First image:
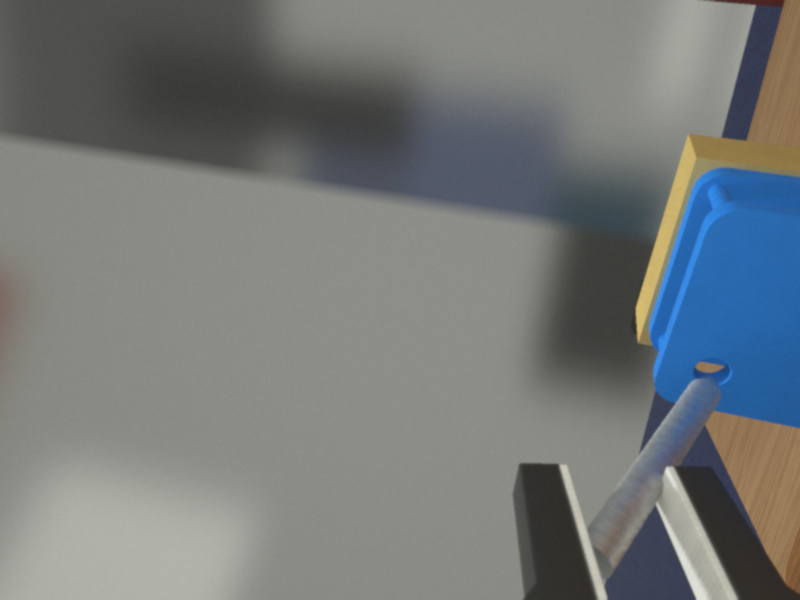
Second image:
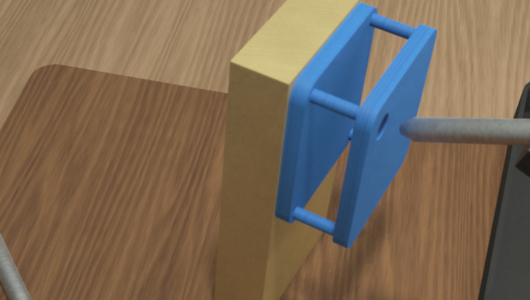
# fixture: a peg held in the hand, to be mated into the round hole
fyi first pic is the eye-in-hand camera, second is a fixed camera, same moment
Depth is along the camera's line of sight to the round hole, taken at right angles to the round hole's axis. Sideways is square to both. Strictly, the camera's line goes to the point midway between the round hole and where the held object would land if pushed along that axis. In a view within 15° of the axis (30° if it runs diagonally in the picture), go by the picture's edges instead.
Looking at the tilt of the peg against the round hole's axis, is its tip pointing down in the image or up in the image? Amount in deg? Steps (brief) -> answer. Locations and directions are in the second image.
Tip at (401, 129)
30 mm back along its center line: (485, 131)
If it were straight, that would be at (484, 161)
The difference has a component of 28.3 px up in the image
At about 3.03 px/mm, that's 28.3 / 3.03 = 9.3 mm
Its rear end leans asin(9.3 / 30) = 18° that way, so its tip points down in the image
Final answer: down, 18°

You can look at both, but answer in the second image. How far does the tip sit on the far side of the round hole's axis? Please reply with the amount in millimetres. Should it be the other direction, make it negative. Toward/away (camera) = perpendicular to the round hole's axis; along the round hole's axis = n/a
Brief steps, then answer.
The second image: tip at (401, 129), round hole at (382, 126)
The first image: tip at (710, 383), round hole at (712, 372)
Let g be the gap along the axis, d the offset away from the second image's camera, and s the offset downward in the second image
s ≈ -1.6 mm
In the second image it looks 6.4 mm out along the axis: 0.98 g + 0.19 d = 6.4
In the first image it looks -1.0 mm across the axis (right is positive): 0.92 d + 0.39 s = -1.0
Solving: g = 6.6 mm, d = -0.4 mm
Final answer: -0.4

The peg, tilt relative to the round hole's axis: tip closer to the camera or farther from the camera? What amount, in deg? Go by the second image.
farther, 17°
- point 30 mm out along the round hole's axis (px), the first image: (728, 445)
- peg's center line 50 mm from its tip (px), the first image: (639, 489)
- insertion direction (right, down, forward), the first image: [0.26, -0.52, 0.81]
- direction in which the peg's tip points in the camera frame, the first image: [0.64, -0.40, 0.66]
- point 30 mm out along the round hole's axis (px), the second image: (464, 158)
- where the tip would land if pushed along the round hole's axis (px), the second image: (384, 122)
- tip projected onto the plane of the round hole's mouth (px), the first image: (707, 369)

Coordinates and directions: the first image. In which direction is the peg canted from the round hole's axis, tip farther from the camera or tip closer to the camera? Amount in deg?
farther, 11°

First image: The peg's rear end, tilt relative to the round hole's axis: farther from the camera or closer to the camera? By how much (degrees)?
closer, 11°
